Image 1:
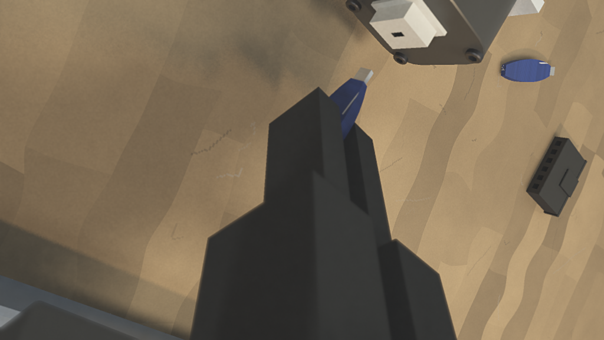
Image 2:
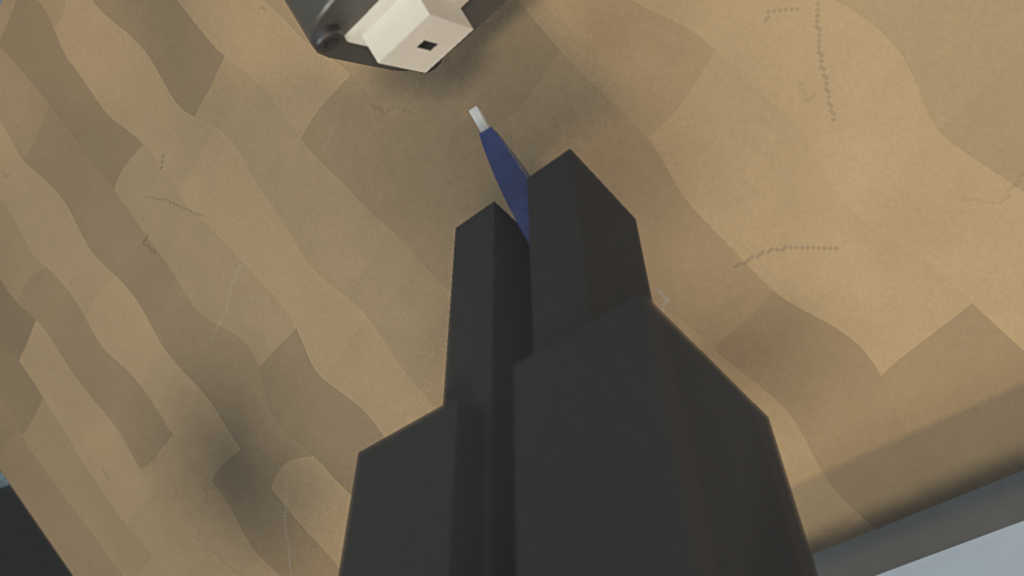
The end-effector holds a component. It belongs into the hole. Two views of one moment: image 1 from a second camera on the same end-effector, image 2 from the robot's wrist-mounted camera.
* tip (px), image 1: [367, 70]
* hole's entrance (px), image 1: [397, 34]
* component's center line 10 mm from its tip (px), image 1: [350, 94]
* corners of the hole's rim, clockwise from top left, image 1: [390, 32], [401, 31], [405, 36], [394, 37]
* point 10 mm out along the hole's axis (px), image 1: [381, 60]
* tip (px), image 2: [475, 110]
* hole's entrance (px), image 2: [427, 45]
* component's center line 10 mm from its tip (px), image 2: [501, 156]
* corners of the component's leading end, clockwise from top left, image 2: [468, 110], [476, 105], [482, 111], [474, 115]
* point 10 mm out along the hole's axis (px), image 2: [455, 90]
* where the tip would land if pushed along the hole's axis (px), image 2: [437, 49]
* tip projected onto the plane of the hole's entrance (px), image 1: [389, 34]
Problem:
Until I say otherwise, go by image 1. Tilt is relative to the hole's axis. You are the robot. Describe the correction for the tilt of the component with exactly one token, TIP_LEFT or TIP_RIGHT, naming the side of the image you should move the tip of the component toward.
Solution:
TIP_LEFT
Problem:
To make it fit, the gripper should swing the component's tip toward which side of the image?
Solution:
Left
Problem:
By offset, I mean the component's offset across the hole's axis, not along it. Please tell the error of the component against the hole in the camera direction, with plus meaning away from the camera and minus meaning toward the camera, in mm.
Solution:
+3.2 mm
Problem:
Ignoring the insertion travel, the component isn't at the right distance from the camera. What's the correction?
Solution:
Bring it closer to the camera.
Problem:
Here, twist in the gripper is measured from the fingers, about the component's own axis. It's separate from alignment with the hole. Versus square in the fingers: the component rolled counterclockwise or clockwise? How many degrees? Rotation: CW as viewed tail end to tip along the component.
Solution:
16.2 degrees clockwise
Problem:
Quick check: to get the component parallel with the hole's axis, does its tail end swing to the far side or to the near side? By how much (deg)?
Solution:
1.1 degrees to the far side
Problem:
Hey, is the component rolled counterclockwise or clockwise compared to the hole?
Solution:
clockwise
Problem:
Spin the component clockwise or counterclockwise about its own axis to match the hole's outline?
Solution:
counterclockwise
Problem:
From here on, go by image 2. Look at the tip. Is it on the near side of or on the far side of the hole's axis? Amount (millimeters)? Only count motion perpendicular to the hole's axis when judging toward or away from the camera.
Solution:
3.8 mm to the far side
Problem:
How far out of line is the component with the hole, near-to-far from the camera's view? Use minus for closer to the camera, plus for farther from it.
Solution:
+3.8 mm
